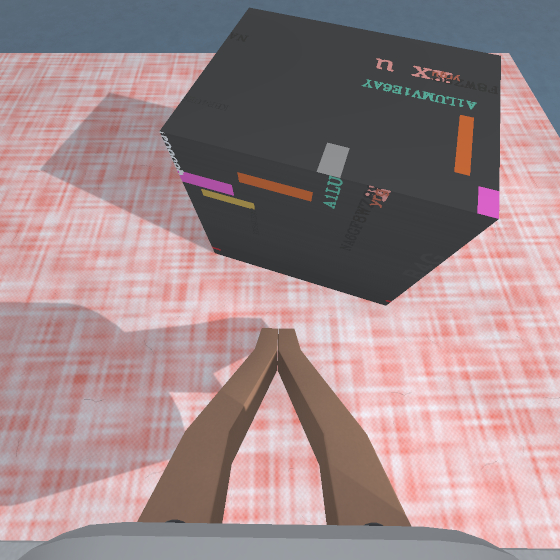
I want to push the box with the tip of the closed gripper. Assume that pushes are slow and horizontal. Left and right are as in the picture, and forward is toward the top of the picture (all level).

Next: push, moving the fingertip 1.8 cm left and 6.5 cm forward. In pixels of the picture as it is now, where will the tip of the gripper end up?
[248, 230]

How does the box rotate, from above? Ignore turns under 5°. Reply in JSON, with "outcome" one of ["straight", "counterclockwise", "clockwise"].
{"outcome": "clockwise"}
